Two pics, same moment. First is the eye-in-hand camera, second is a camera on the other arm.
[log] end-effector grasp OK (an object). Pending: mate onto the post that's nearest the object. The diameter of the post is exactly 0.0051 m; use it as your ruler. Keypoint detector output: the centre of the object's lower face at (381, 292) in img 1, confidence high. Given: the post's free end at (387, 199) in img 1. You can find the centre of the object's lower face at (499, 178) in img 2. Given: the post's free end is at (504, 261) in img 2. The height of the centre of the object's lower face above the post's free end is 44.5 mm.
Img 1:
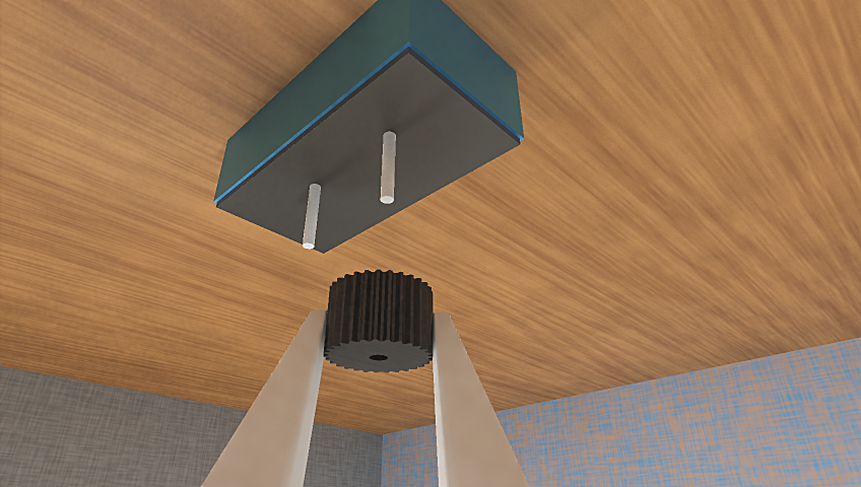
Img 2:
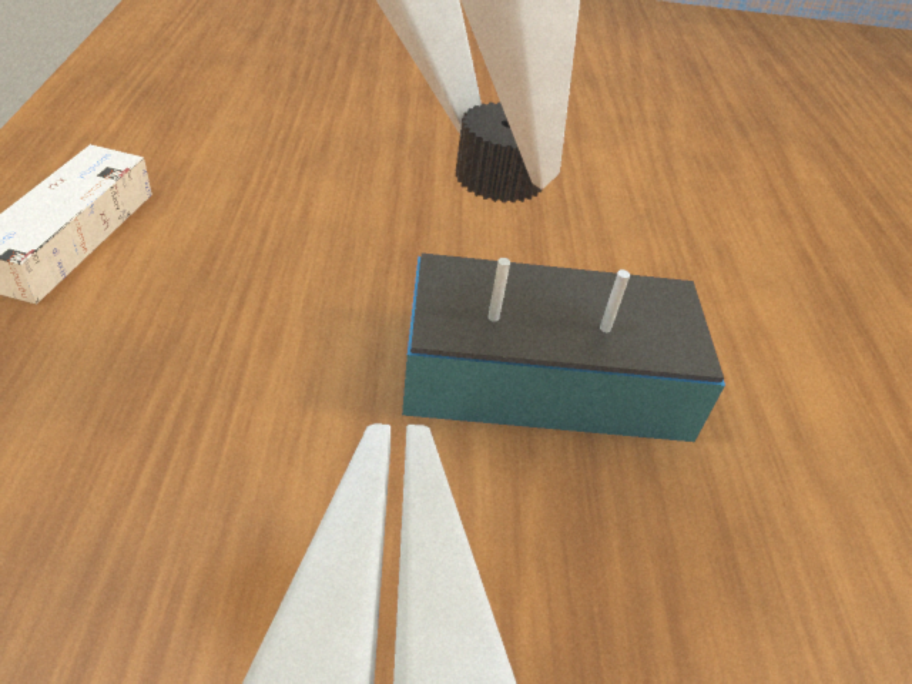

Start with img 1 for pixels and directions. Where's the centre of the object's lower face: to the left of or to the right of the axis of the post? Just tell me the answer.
left
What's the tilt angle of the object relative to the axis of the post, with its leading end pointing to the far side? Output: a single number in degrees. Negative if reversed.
-0.6
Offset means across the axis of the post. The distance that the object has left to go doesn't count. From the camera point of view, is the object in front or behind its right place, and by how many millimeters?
In front, 12 mm
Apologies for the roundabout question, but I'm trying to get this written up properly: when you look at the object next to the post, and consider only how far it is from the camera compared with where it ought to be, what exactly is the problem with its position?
It's too close to the camera
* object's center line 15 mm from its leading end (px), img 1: (379, 337)
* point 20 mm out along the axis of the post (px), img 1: (385, 245)
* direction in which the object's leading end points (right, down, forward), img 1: [0.00, -0.88, 0.48]
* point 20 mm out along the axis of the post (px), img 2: (511, 222)
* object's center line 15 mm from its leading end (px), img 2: (506, 141)
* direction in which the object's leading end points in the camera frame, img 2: [-0.11, 0.72, 0.69]
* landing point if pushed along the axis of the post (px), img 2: (483, 272)
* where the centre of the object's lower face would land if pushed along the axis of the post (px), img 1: (386, 180)
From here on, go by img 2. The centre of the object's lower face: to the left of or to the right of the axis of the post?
left
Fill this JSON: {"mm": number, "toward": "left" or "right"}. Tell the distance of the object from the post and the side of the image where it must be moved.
{"mm": 8, "toward": "right"}
